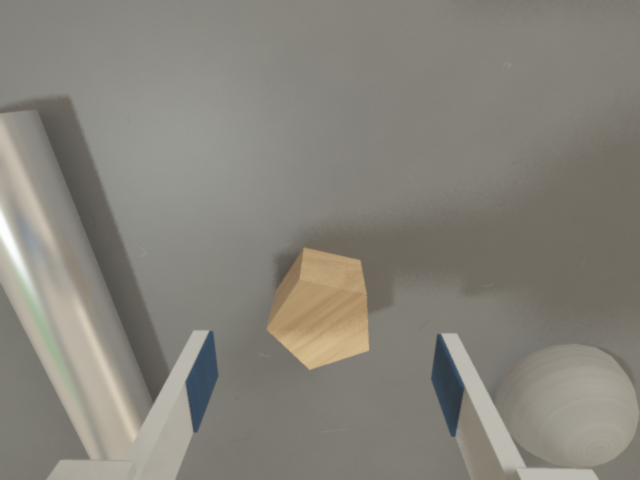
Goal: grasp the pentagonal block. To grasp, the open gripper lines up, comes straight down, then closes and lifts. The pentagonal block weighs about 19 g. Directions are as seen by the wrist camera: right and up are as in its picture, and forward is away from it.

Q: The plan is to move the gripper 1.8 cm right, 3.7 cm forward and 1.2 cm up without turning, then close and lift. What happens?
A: A finger hits the pentagonal block on the way in.

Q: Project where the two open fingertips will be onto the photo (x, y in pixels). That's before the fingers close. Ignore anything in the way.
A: (282, 300) and (451, 302)

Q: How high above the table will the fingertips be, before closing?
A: 1.0 cm

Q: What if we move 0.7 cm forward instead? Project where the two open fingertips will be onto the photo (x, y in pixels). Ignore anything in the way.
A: (220, 348) and (427, 350)
